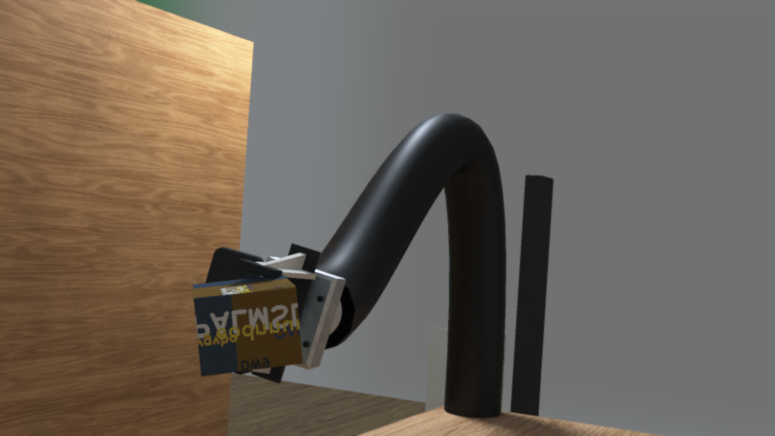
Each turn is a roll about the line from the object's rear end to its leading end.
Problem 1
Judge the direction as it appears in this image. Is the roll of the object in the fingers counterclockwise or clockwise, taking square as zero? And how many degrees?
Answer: Counterclockwise, 22.6 degrees

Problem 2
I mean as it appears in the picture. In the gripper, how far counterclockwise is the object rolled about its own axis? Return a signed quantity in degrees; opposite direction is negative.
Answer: 22.6

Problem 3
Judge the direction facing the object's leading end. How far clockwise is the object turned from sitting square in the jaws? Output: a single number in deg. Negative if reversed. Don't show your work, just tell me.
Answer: -22.6

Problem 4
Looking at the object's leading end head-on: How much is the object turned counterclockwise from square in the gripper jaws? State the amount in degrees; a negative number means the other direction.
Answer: 22.6
